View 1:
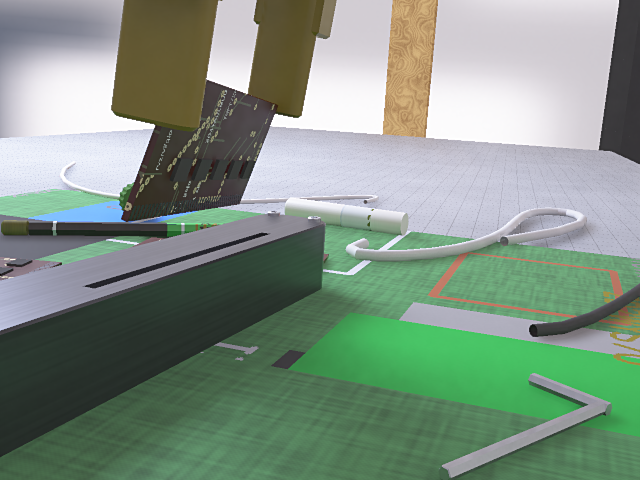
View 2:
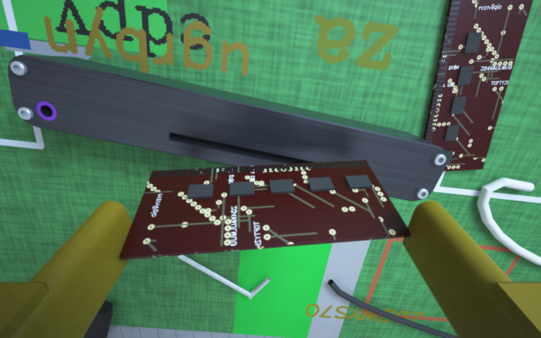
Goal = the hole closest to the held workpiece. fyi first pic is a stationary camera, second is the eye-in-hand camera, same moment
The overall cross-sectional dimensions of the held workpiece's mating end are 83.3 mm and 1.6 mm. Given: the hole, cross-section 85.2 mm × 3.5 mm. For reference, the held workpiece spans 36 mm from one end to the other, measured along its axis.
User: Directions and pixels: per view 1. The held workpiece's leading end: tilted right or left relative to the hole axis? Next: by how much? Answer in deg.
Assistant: 19° left
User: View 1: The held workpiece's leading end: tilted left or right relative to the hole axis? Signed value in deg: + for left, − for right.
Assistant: +19
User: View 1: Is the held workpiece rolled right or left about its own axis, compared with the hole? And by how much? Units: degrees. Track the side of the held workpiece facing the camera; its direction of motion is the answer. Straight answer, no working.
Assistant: 12° right
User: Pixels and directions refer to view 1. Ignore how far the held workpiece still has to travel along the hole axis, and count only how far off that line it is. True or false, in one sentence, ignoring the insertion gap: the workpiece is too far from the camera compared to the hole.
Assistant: False, it is not too far from the camera.
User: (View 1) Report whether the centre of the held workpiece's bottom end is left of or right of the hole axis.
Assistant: left
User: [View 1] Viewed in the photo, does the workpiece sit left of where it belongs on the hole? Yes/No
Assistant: Yes
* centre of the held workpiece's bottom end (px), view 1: [191, 210]
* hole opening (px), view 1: [194, 255]
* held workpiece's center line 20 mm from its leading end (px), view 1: [217, 144]
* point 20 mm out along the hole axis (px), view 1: [195, 185]
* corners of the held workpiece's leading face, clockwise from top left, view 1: [124, 219], [233, 203], [237, 205], [130, 221]
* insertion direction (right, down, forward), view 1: [-0.06, 0.98, 0.20]
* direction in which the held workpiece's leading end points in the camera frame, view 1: [-0.38, 0.91, 0.16]
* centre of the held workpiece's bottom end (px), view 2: [262, 166]
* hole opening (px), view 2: [266, 156]
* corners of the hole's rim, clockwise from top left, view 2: [169, 132], [359, 171], [356, 178], [169, 140]
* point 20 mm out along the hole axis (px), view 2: [266, 174]
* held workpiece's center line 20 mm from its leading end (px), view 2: [267, 205]
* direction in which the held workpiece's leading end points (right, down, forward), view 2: [-0.10, -0.65, 0.75]
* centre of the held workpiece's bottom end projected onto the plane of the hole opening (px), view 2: [263, 155]
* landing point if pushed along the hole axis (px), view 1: [190, 256]
